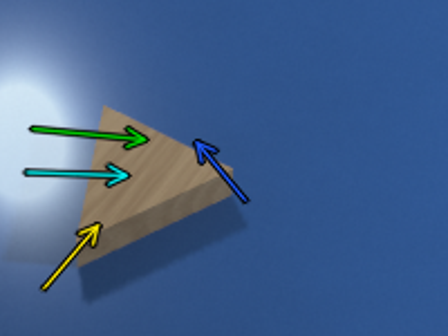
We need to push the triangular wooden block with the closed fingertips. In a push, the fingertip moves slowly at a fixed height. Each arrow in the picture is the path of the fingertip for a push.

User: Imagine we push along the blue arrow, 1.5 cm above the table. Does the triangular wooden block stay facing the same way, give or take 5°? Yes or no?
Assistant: No
